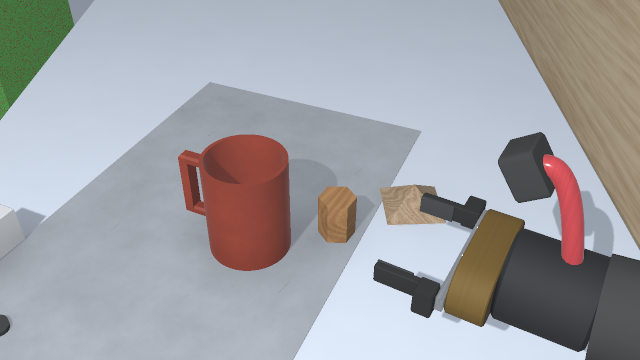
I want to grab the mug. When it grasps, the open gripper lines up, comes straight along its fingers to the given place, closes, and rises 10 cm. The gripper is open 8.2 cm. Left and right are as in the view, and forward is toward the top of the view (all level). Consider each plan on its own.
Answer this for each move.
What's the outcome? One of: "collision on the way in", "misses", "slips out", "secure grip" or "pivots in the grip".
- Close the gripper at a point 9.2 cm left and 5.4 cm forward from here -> misses
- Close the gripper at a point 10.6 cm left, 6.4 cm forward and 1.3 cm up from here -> slips out
